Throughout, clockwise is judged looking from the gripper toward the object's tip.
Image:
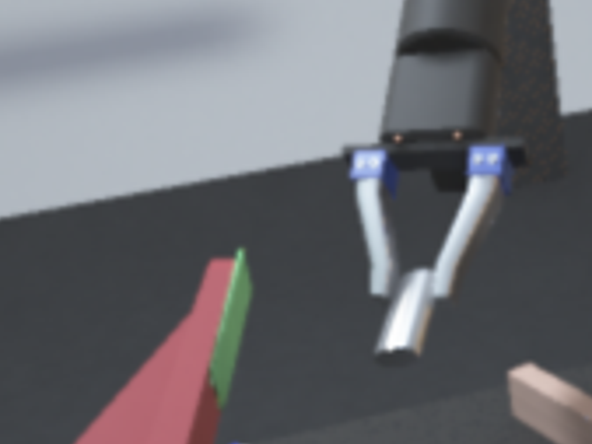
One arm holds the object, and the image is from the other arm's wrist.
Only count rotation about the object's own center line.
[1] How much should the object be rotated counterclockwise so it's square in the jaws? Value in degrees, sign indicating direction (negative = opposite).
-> 23
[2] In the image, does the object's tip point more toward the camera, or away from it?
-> toward
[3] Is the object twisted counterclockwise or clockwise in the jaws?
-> clockwise
